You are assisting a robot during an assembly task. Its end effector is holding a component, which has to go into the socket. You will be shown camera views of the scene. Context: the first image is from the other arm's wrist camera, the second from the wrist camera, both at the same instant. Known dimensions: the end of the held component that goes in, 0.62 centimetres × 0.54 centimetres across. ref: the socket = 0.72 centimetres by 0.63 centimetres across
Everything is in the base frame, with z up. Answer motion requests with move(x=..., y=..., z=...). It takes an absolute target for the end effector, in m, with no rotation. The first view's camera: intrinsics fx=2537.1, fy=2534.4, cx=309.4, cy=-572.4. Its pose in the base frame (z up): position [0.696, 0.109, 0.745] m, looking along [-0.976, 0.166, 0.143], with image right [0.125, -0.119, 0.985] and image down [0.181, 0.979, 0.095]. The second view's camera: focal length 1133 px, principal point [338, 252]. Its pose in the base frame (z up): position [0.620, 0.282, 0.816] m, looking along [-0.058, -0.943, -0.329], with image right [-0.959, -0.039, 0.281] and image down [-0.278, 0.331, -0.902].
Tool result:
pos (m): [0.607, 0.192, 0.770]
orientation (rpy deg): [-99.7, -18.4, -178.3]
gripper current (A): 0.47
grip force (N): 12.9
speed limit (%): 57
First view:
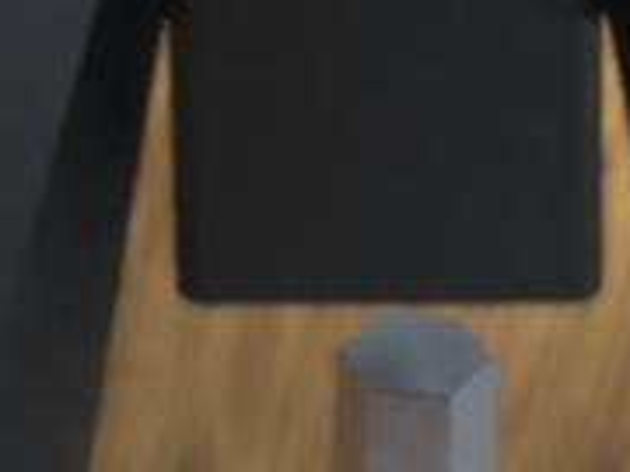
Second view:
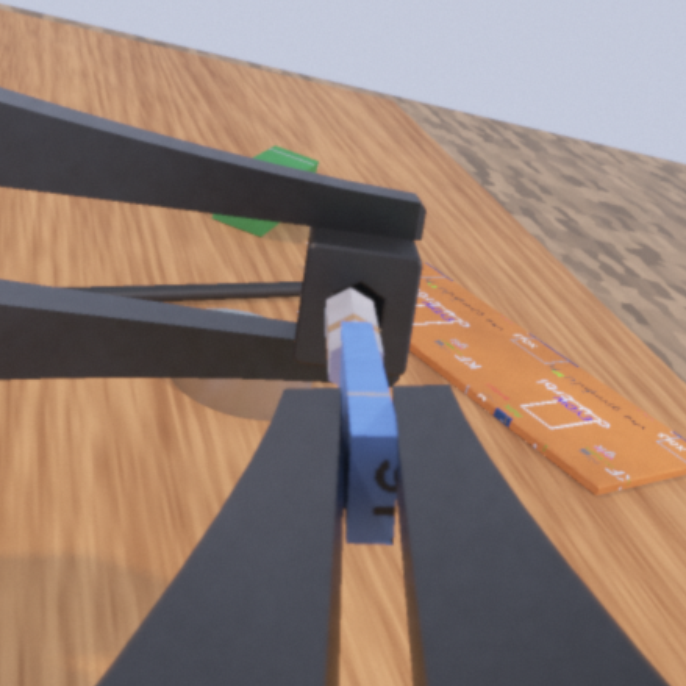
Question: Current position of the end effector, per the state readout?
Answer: [0.607, 0.192, 0.770]

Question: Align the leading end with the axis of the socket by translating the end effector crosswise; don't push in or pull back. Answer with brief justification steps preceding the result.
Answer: Now at [0.607, 0.192, 0.770]
Move by [-0.001, 0.000, -0.001]
x: 0.607 - 0.001 = 0.606
y: 0.192 + 0.000 = 0.192
z: 0.770 - 0.001 = 0.769
Answer: move(x=0.606, y=0.192, z=0.769)
